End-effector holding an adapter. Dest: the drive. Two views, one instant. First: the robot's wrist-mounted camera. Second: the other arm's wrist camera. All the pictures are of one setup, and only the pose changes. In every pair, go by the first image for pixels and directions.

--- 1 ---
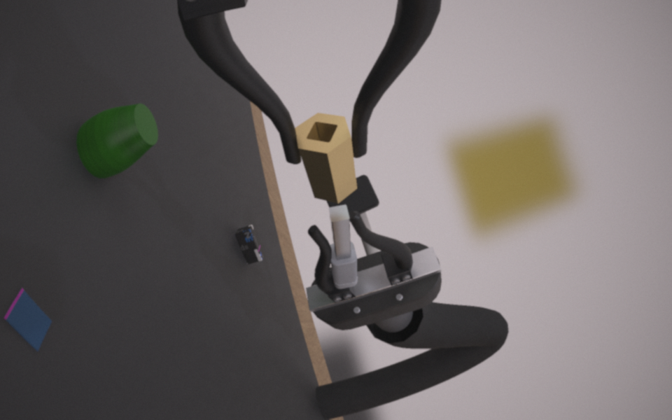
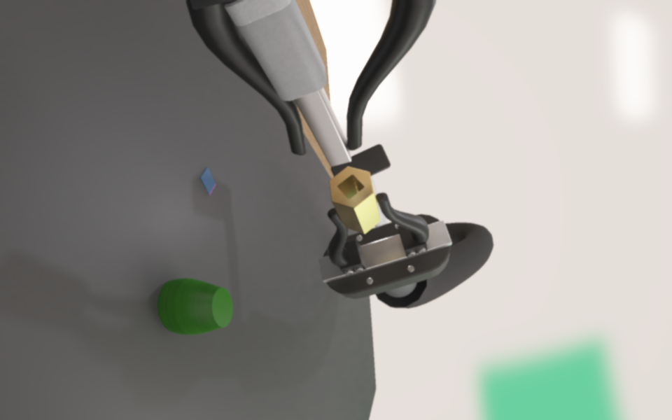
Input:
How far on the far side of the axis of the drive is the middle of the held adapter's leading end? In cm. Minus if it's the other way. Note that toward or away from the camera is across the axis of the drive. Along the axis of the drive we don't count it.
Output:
0.3
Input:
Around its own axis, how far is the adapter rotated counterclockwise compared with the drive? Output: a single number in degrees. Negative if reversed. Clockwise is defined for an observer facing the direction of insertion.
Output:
-30.1
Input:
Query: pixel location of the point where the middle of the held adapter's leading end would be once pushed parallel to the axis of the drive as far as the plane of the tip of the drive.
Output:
[336, 208]
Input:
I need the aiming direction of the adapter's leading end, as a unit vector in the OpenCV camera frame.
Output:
[0.12, 0.51, 0.85]

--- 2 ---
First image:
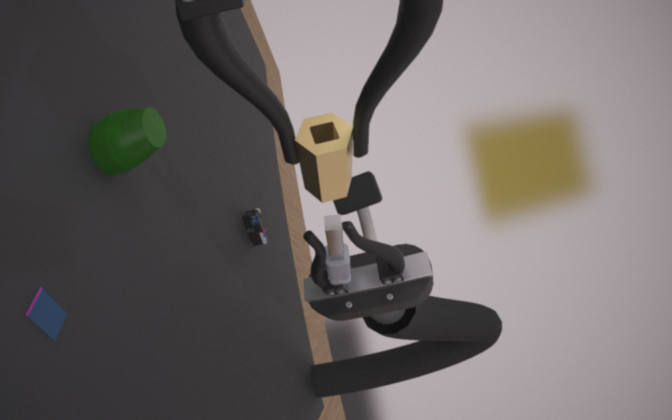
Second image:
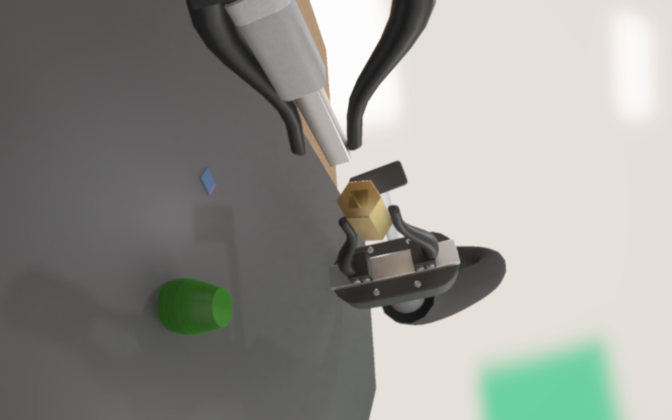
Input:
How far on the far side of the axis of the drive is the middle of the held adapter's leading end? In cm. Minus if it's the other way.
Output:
0.5
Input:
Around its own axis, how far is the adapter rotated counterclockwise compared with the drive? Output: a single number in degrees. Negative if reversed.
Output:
10.9
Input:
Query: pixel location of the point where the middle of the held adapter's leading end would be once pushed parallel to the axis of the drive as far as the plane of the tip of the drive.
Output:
[332, 214]
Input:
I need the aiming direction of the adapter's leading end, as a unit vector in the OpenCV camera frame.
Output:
[0.03, 0.48, 0.88]

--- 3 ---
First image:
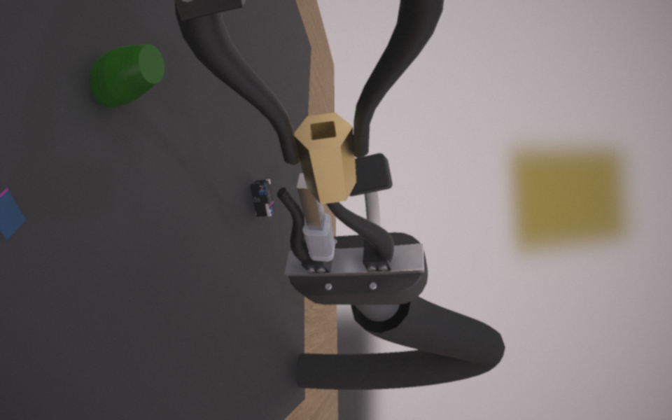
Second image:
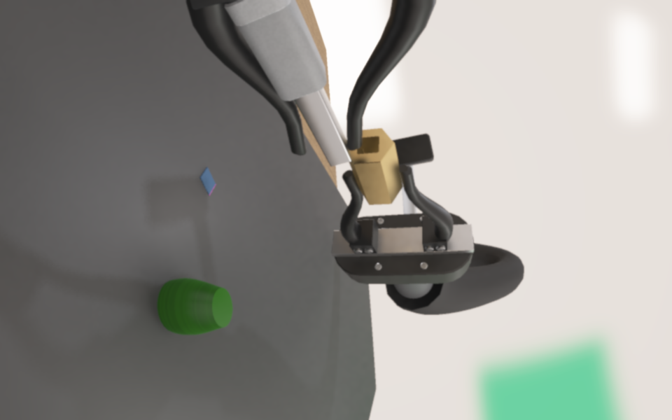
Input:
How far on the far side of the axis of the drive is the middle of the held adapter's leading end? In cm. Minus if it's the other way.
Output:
-0.8
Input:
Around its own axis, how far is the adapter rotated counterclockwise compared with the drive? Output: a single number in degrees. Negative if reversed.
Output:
11.5
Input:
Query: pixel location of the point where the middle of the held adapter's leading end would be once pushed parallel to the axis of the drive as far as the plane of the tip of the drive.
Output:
[332, 189]
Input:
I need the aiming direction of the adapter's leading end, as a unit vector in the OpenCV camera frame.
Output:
[0.09, 0.55, 0.83]

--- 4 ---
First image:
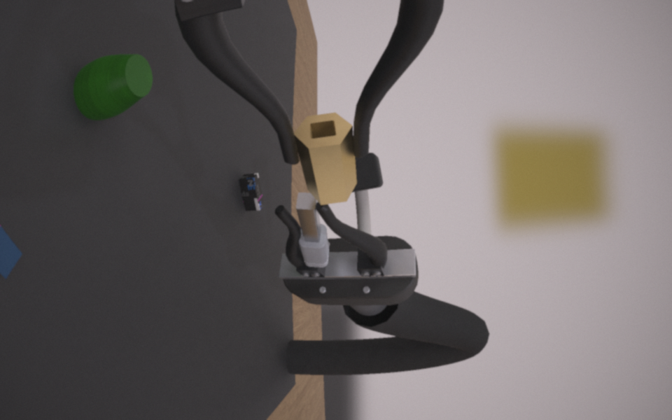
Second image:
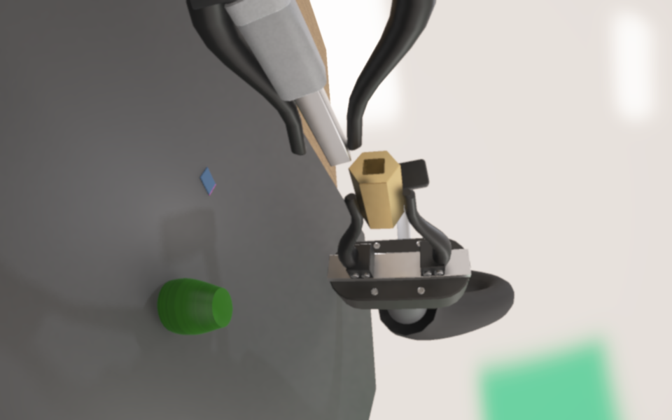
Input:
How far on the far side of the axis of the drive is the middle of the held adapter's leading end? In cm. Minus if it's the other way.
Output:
0.1
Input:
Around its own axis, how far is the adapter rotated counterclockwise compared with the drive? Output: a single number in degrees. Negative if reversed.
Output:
9.7
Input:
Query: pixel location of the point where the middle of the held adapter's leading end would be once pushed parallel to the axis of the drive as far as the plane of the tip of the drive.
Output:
[332, 196]
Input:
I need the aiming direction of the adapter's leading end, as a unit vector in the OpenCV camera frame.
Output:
[0.09, 0.59, 0.80]
